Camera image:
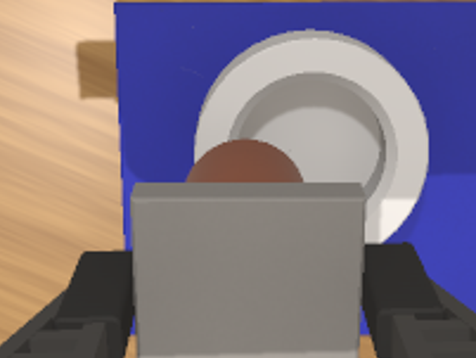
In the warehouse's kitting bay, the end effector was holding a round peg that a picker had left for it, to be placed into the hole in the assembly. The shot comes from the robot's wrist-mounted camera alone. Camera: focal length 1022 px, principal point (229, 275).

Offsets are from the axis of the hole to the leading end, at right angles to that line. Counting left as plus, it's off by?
14.7 mm
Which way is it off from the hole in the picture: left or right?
Left
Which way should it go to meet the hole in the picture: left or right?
Right
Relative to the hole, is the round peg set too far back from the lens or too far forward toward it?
Too far back from the lens, 6.2 mm.
